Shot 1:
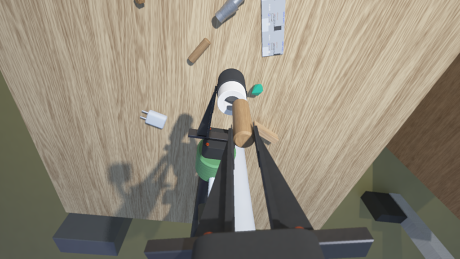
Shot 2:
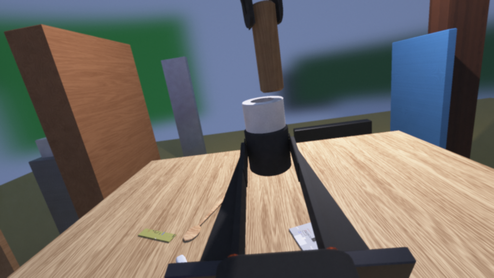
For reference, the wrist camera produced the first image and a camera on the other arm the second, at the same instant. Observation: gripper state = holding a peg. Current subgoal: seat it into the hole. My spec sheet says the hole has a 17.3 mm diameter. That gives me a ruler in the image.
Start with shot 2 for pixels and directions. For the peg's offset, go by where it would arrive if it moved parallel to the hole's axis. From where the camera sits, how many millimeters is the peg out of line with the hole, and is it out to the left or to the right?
7.9 mm, to the right
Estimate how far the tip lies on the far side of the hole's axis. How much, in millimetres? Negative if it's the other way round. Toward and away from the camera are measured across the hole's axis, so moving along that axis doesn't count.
2.4
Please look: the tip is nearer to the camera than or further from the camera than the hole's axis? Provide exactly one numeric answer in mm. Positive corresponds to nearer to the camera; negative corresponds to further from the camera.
-2.4
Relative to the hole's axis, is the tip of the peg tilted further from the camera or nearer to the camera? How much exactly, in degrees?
nearer, 3 degrees
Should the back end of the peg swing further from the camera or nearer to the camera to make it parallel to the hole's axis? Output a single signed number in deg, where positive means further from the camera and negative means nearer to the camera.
-3
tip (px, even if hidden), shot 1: [240, 105]
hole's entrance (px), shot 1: [232, 103]
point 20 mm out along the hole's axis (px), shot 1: [232, 114]
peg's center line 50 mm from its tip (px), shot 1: [243, 136]
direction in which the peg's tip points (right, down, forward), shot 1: [0.00, -0.57, 0.82]
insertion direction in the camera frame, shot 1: [0.00, -0.61, 0.80]
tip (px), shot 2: [272, 91]
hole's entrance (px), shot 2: [262, 100]
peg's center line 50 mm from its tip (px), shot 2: [263, 14]
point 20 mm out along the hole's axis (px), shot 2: [258, 71]
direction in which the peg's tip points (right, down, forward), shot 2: [0.15, 0.95, 0.27]
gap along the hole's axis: 5.0 mm
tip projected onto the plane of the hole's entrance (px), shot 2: [273, 98]
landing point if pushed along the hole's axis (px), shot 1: [240, 102]
